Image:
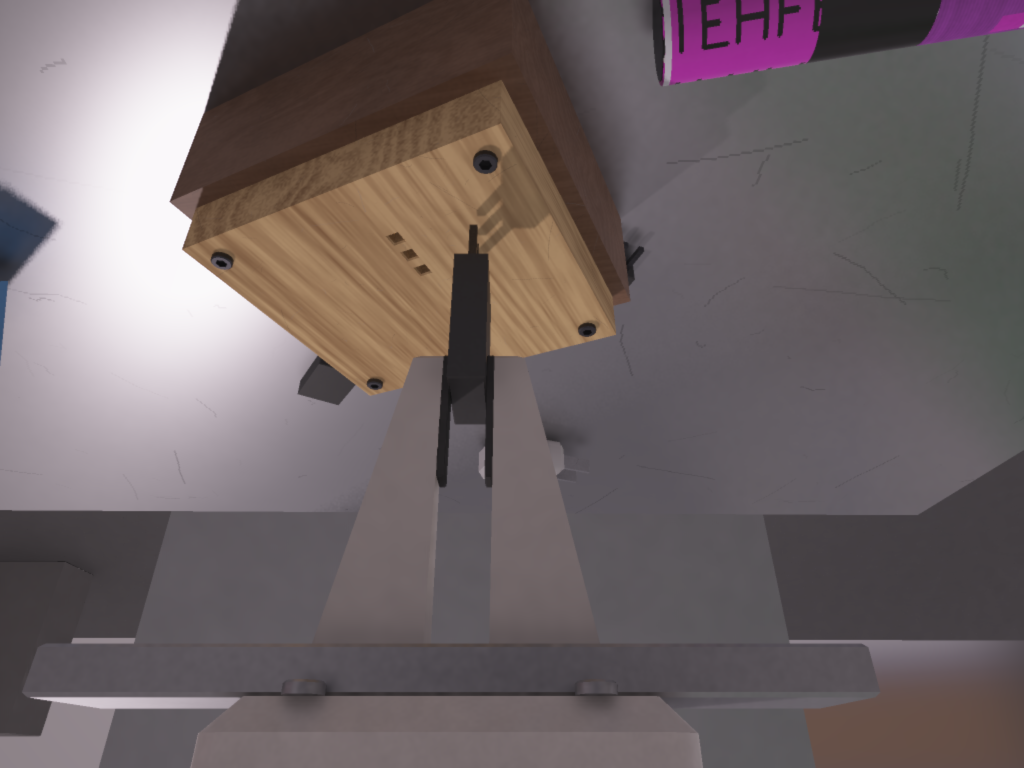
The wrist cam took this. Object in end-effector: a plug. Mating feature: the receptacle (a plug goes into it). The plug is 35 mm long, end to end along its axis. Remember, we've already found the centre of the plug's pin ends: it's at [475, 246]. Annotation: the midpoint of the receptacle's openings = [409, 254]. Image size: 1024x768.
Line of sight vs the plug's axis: 47.1°
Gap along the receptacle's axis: 2 mm
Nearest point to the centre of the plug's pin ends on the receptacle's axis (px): [409, 261]
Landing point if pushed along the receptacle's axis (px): [475, 239]
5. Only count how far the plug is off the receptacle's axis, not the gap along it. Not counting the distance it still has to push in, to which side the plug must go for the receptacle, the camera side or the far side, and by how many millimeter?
To the far side, 6 mm.
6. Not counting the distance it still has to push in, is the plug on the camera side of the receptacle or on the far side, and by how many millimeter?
On the camera side, 6 mm.
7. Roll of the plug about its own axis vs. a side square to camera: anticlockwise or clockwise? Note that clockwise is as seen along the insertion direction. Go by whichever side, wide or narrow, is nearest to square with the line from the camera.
Anticlockwise
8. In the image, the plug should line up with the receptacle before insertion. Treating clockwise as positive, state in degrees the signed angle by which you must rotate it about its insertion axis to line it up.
-24.5°
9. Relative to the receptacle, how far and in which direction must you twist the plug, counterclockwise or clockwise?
Twist it 24.5° counterclockwise.
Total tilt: 0.0°
